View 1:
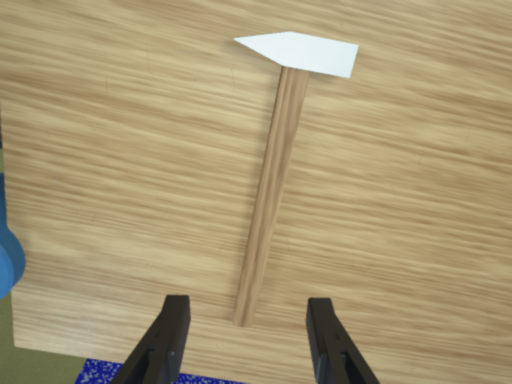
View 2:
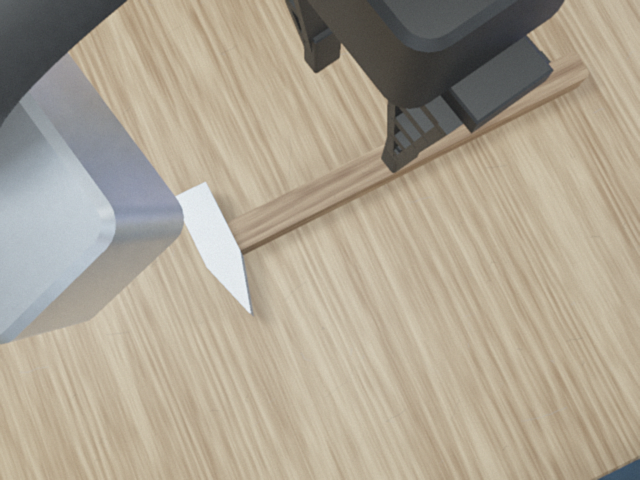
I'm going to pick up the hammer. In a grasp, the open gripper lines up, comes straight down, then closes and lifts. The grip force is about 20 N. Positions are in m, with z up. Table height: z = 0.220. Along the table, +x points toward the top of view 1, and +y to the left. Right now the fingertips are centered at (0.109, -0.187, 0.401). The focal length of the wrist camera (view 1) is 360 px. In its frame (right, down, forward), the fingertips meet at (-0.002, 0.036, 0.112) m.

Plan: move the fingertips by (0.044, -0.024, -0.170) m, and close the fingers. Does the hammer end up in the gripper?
Yes.
